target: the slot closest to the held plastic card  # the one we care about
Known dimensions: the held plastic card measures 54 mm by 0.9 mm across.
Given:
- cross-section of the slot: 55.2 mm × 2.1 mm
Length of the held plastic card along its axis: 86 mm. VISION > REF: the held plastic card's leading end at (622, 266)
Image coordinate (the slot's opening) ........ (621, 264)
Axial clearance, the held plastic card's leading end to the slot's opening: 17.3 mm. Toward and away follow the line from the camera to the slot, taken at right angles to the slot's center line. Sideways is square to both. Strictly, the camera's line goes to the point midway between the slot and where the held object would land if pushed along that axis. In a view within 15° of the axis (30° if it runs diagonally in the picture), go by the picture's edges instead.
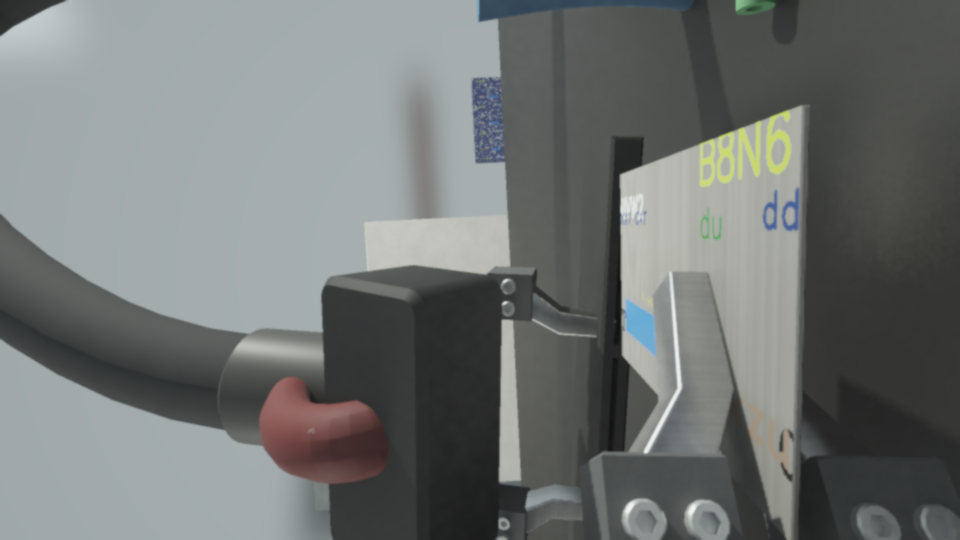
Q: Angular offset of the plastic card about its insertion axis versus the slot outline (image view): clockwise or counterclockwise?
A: counterclockwise
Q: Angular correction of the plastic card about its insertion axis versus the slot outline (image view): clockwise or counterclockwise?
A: clockwise
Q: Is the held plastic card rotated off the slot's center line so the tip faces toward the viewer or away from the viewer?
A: Away
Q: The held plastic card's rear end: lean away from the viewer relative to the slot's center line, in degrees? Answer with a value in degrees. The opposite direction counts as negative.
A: -2
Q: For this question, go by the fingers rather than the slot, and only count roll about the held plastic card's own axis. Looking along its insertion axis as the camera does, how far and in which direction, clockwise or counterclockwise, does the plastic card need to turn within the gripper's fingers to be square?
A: It needs to turn 3° clockwise in the fingers.
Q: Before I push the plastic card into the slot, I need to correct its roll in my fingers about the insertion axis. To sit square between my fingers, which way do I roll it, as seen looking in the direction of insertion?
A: Clockwise
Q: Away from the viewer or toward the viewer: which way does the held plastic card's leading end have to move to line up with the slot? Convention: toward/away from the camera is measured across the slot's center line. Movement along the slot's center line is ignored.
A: Away
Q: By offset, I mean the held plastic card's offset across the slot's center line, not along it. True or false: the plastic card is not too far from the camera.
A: True
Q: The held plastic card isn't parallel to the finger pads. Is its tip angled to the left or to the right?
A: Right
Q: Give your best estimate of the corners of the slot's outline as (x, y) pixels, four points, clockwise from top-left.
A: (622, 181), (629, 181), (619, 343), (613, 343)
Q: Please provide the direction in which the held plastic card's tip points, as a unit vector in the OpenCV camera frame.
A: [0.04, -0.10, 0.99]
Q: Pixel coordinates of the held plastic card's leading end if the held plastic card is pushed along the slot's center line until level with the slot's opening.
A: (609, 259)
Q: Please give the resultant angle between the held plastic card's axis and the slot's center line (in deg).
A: 3
